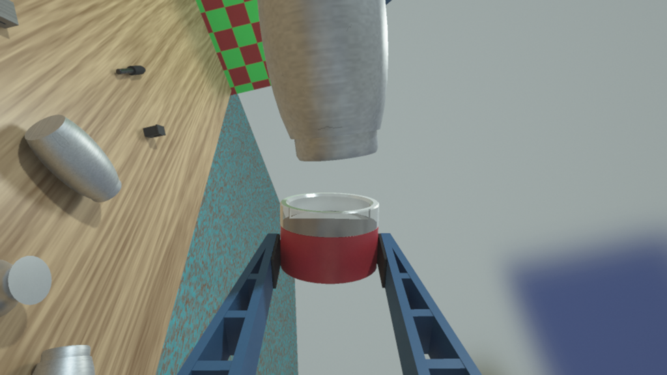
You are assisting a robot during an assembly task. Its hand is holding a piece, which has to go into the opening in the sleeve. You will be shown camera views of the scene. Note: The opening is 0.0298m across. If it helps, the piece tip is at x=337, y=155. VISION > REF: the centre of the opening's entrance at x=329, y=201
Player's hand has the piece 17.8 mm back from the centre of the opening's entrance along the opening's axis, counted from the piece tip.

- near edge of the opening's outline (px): x=329, y=210
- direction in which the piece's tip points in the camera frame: [0.11, 0.97, 0.20]
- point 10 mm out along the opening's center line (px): x=330, y=174
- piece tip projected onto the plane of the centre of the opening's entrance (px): x=336, y=208
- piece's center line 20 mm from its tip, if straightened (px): x=338, y=91

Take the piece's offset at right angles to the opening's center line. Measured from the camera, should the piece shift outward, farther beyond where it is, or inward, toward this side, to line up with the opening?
Outward

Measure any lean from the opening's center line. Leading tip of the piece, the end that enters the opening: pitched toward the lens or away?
Away

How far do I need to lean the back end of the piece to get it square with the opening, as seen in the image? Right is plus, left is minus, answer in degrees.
7°

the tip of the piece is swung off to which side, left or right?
right

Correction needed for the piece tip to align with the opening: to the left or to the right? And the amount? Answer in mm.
left, 2 mm
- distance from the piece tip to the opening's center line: 12 mm
